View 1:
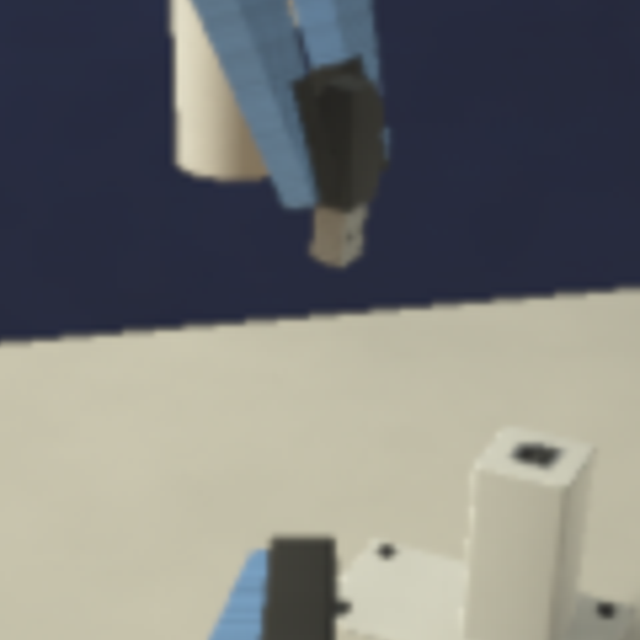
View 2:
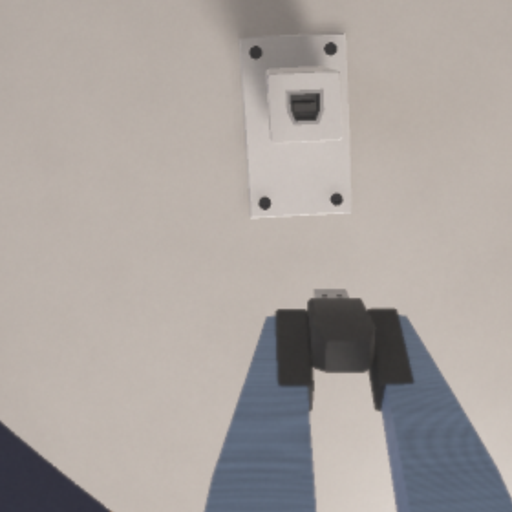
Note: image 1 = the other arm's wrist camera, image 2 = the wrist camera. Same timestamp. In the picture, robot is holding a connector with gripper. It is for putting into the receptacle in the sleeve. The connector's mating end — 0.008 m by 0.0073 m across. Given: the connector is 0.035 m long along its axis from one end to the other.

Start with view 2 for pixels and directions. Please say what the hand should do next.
Swing the connector's rear end 4 degrees toward the bottom of the picture, pivoting on its tip. Turn it 3 degrees anticlockwise, as seen from its rear end. Move the connector 5 mm to the left and 45 mm toward the top of the picture. Then slide it straight in.

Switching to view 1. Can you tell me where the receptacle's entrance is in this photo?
(535, 454)

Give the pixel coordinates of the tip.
(334, 256)

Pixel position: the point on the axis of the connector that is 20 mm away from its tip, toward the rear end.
(343, 161)

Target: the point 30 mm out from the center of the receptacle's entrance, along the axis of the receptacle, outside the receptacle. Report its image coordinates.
(549, 317)

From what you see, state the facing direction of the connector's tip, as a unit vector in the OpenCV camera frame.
[-0.10, 0.87, 0.49]

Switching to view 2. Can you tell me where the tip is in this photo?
(329, 303)

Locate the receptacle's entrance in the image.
(305, 107)

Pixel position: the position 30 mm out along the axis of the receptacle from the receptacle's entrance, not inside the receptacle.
(313, 118)

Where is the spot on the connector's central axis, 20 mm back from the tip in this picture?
(338, 330)

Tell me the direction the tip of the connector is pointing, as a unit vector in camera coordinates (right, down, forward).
[0.00, -0.23, 0.97]

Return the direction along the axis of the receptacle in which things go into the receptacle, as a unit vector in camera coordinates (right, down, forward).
[0.01, -0.31, 0.95]

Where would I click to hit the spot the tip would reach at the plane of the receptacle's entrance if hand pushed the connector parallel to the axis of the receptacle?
(318, 259)

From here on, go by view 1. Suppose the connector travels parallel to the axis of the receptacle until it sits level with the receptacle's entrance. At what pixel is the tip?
(331, 412)

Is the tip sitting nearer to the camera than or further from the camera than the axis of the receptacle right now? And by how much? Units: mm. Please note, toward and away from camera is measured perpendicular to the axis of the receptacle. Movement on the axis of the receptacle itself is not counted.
14 mm further

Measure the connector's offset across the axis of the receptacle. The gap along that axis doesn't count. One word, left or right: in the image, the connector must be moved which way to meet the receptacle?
right

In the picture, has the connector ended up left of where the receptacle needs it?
Yes

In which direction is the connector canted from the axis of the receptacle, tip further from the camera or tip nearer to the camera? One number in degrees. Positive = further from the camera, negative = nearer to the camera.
2

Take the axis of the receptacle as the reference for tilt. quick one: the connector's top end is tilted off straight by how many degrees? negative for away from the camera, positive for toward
+2°
